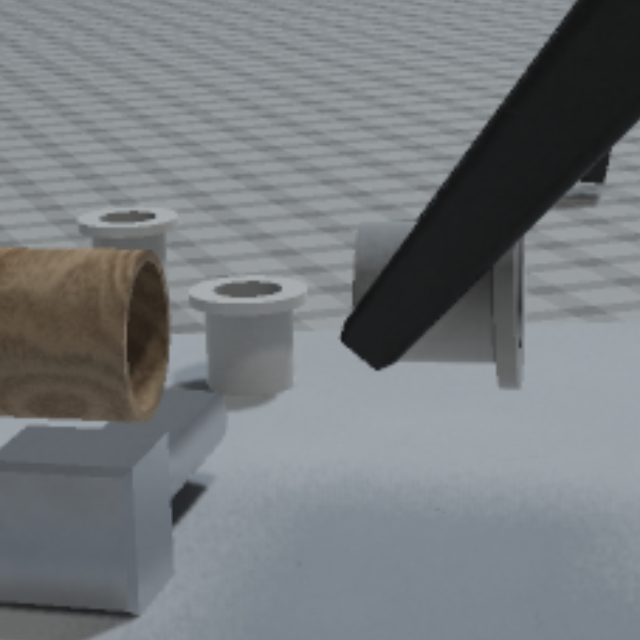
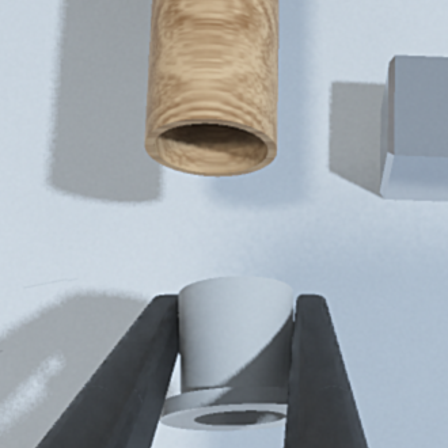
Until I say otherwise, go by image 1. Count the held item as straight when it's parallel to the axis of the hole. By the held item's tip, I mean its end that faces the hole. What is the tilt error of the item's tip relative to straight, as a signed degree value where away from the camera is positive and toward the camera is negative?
-3°
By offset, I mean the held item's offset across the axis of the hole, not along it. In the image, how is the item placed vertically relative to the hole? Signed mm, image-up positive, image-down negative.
+5.2 mm
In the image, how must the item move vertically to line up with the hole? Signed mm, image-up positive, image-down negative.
-5.2 mm
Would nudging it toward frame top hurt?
Yes
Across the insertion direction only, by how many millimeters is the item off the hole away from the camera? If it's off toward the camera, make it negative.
+3.0 mm
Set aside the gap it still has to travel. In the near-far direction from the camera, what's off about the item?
It's too far from the camera.
